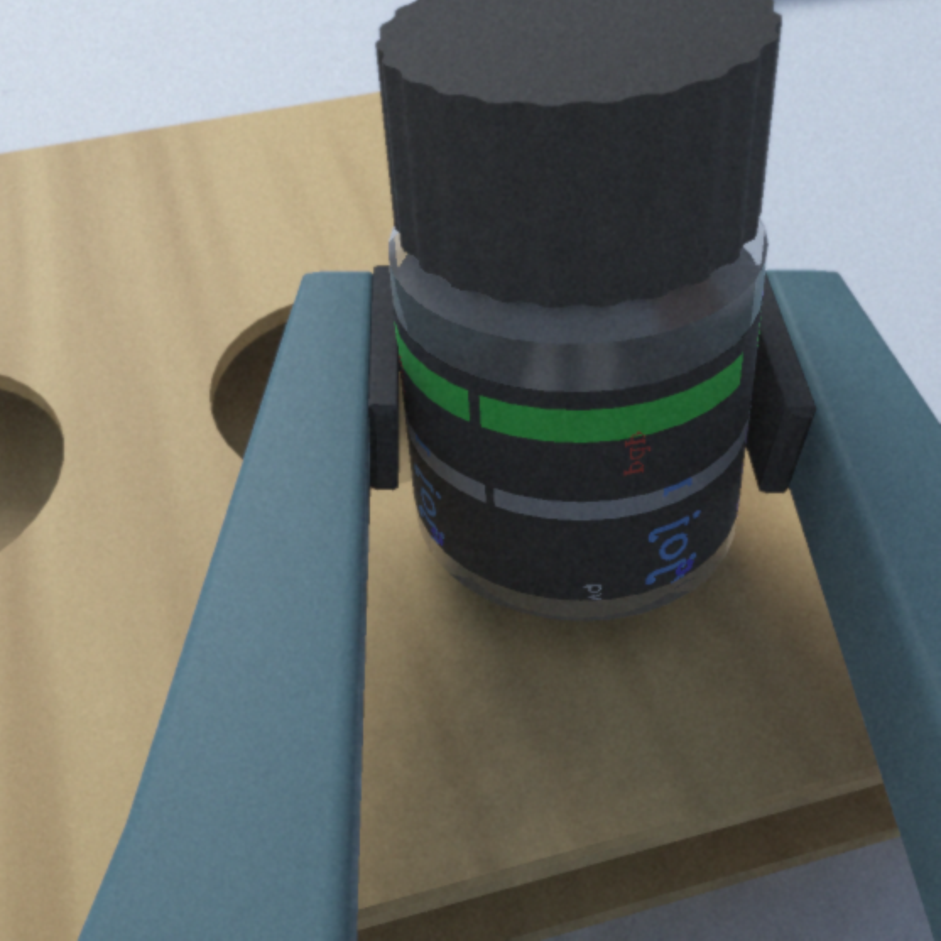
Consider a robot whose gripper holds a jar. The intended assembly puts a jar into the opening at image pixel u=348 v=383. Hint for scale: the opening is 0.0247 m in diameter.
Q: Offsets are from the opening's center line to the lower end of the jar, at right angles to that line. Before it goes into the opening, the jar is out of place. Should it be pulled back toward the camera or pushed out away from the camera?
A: Pushed out
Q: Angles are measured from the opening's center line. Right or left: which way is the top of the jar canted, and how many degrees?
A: Left, 5.3 degrees
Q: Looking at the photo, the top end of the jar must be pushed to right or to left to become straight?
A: right
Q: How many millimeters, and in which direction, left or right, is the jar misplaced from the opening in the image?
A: 18.7 mm, right
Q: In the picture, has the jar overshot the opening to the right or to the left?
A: It has overshot to the right.
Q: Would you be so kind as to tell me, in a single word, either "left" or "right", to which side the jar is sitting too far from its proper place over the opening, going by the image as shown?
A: right
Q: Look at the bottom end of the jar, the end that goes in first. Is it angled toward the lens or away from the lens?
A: toward
